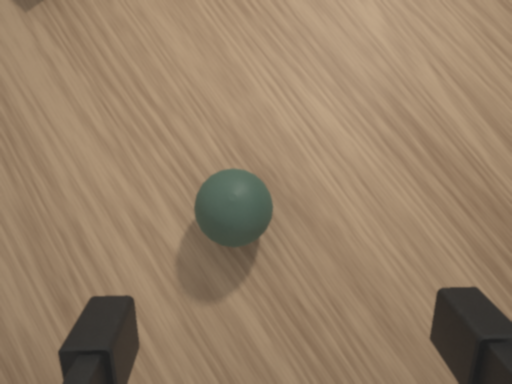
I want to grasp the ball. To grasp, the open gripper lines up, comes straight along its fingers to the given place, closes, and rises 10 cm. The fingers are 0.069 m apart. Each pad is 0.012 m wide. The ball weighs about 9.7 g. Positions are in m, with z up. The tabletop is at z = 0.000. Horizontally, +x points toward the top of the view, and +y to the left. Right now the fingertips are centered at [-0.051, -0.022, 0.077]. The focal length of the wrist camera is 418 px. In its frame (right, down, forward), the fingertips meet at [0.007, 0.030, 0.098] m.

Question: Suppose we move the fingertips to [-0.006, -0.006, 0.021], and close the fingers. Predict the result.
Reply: It's held firmly, and lifts cleanly.

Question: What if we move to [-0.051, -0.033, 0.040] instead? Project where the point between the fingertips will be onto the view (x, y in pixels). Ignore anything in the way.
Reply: [308, 317]

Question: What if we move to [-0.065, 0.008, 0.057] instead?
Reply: [169, 372]

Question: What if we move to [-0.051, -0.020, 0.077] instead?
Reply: [277, 318]
